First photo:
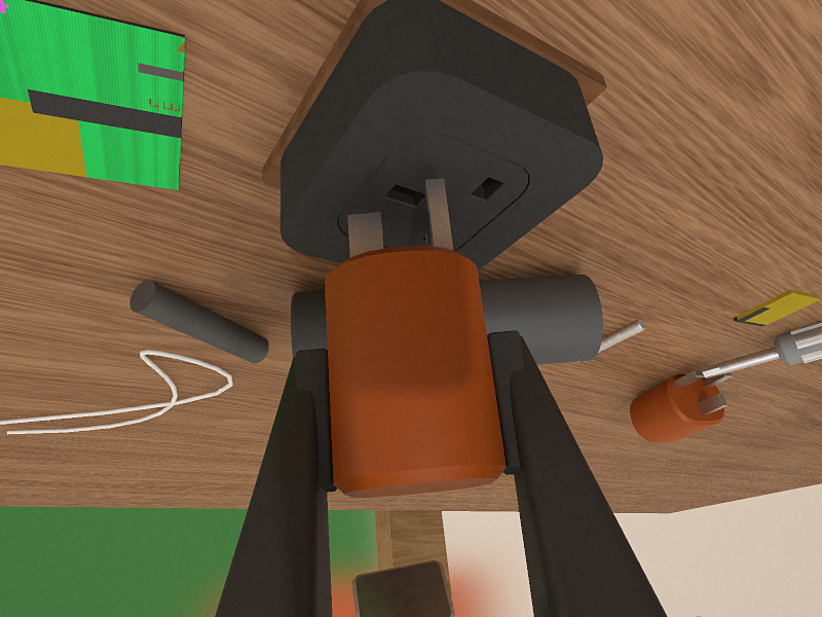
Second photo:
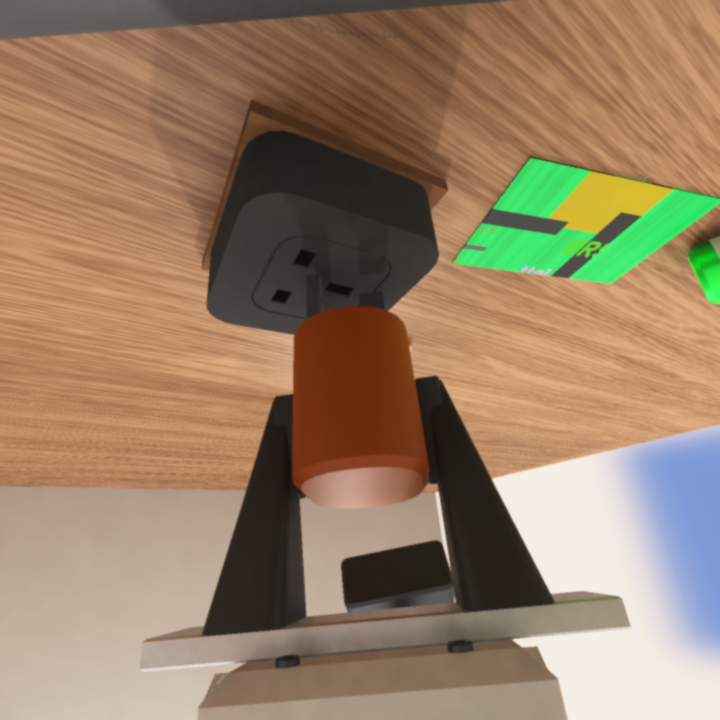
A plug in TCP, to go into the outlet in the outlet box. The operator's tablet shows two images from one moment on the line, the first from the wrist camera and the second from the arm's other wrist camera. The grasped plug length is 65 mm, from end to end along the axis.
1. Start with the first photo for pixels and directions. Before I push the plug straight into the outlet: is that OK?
Not yet. Tilt the plug's tail end 7° toward the viewer, pivoting on its tip. Turn it 35° clockwise, as seen from its tail end. Move the plug 9.2 mm to the right and 4.1 mm away from the viewer. Then guide it straight in.
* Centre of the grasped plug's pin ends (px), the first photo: (395, 212)
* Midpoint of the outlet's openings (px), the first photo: (431, 204)
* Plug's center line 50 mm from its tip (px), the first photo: (414, 417)
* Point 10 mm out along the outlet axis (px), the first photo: (436, 237)
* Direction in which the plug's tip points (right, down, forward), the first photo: [-0.09, -0.93, 0.35]
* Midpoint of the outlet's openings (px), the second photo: (319, 285)
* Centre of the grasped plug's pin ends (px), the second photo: (349, 298)
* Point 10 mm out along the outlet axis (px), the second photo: (320, 311)
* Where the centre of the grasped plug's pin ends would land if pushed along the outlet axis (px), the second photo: (348, 288)
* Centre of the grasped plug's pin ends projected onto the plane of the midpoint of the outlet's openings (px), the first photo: (393, 199)
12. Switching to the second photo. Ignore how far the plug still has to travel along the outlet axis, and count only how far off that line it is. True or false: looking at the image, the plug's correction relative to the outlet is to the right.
False
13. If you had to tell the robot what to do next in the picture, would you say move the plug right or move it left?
I'd say move it left.
